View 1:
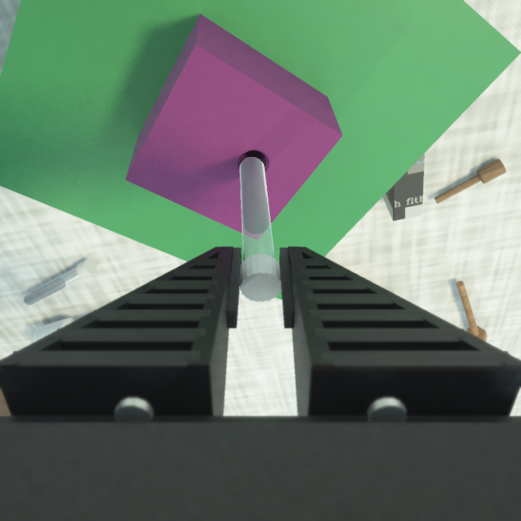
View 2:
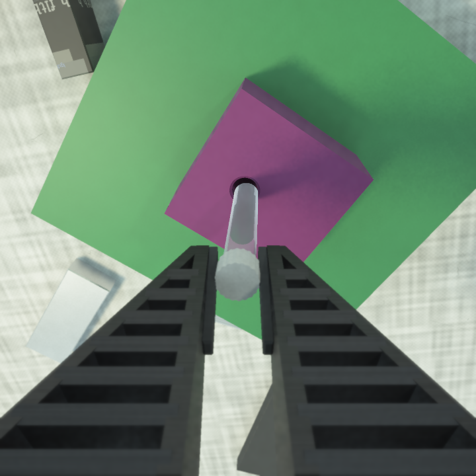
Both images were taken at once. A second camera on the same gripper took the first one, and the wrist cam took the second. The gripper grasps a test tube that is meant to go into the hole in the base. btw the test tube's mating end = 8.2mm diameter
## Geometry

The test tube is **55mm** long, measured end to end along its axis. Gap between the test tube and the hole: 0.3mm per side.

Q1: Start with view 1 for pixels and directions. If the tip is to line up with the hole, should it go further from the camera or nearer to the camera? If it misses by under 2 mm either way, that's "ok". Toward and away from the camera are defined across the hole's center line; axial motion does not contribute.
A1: ok
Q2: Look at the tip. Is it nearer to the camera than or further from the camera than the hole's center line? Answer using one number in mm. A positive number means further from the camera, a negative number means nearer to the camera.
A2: -0.2
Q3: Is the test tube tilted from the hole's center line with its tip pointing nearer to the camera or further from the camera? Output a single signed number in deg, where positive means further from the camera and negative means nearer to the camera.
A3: 0
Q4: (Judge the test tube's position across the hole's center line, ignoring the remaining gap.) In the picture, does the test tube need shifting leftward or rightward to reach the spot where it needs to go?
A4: It needs shifting rightward.
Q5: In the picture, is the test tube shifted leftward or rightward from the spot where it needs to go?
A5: It's shifted leftward.
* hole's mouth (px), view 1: [253, 163]
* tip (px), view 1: [251, 166]
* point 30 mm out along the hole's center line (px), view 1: [258, 218]
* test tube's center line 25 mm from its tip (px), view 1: [255, 212]
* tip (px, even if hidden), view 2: [246, 193]
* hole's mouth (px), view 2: [244, 190]
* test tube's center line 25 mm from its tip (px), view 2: [243, 224]
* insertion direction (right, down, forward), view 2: [0.05, -0.46, 0.89]
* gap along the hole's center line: 2.1 mm
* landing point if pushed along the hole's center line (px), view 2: [246, 191]
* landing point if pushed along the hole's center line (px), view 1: [251, 163]
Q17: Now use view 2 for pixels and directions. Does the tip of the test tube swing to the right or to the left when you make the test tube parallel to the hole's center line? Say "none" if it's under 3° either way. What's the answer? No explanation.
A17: none
